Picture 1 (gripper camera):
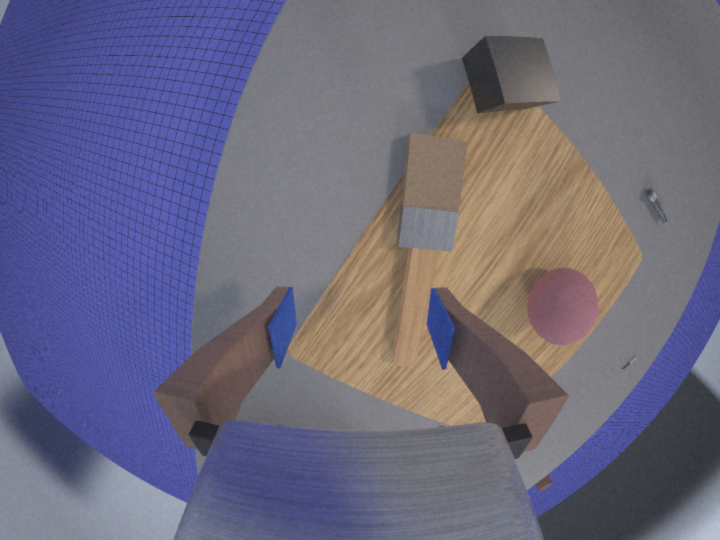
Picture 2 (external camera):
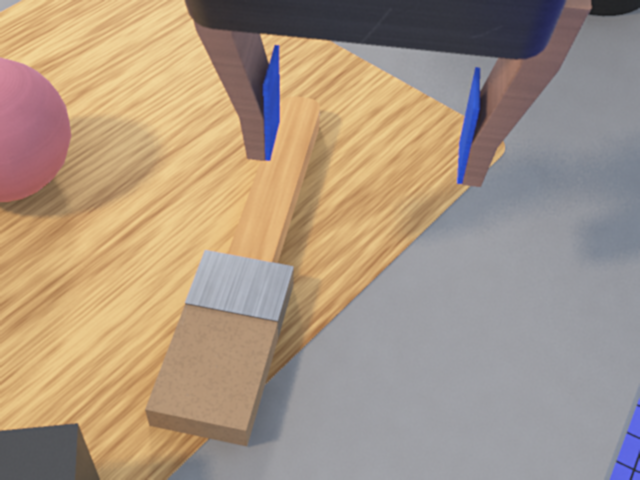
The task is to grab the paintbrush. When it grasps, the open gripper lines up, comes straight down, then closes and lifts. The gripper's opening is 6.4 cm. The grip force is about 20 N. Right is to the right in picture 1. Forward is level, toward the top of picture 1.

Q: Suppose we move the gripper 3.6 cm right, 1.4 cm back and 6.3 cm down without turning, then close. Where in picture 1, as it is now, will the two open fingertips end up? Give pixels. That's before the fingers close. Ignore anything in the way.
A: (367, 279) and (455, 279)

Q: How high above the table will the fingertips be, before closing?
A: 0.3 cm

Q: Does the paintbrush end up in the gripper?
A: Yes.
